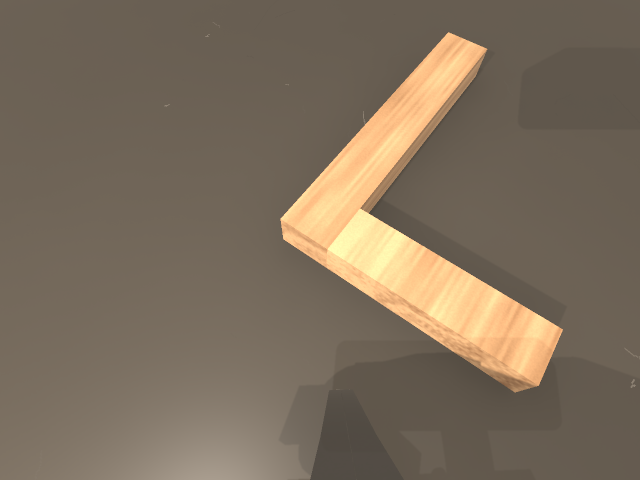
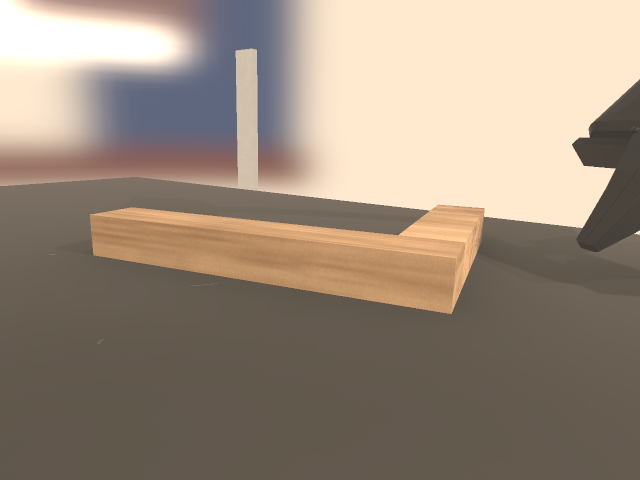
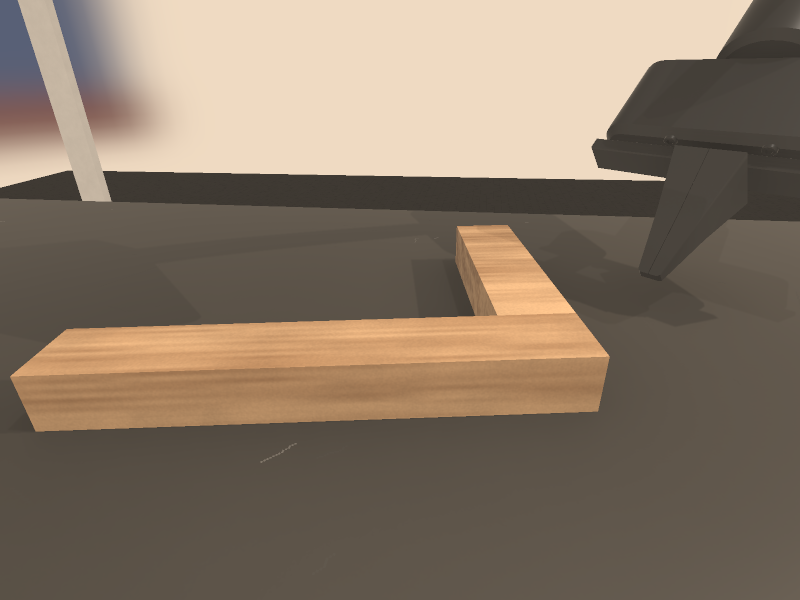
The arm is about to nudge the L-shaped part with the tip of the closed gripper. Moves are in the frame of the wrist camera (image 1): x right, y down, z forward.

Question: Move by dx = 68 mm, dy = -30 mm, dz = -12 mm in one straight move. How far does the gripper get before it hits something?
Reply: All the way

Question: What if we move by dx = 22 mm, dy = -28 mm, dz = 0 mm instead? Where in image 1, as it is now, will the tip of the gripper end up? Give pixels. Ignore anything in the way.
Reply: (402, 313)

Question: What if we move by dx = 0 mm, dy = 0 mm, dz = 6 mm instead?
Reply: (339, 387)
